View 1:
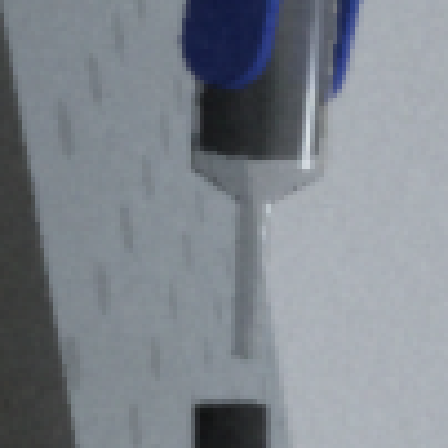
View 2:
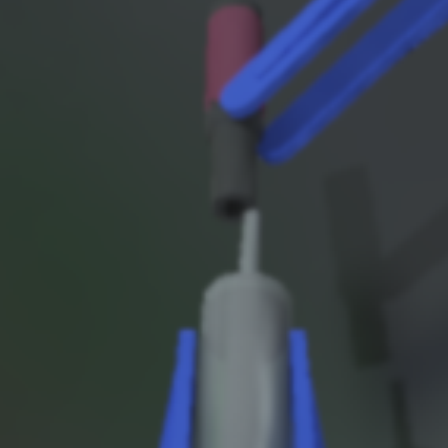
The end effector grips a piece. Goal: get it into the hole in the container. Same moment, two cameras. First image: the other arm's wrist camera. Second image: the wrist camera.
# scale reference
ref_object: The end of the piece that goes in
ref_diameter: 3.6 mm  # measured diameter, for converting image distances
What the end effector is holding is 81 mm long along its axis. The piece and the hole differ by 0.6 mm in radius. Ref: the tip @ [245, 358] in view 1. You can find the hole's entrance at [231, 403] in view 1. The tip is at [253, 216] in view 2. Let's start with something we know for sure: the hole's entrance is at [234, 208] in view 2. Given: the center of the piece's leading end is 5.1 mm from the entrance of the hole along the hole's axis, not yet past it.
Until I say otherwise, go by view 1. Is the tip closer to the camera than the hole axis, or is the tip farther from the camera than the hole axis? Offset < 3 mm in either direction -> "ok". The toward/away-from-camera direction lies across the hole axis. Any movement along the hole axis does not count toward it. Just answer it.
closer
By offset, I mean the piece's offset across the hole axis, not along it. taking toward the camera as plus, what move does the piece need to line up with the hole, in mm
-4.5 mm
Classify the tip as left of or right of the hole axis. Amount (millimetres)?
1.4 mm right
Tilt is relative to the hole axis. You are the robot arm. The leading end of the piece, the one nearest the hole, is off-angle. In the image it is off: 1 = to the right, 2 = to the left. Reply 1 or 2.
2
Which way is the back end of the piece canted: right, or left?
It's canted right.
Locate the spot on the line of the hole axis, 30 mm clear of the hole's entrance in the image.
[234, 117]
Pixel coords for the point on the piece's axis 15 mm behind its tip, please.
[254, 212]
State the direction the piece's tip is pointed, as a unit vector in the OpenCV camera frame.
[-0.06, 0.99, 0.16]
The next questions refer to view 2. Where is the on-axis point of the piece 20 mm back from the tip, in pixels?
[247, 306]
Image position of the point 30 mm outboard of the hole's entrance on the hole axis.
[233, 347]
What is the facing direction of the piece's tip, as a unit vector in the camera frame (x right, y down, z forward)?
[0.04, -0.79, 0.61]
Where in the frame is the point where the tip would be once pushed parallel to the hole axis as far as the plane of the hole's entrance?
[253, 194]
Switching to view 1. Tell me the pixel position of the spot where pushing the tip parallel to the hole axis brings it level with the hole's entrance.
[244, 407]
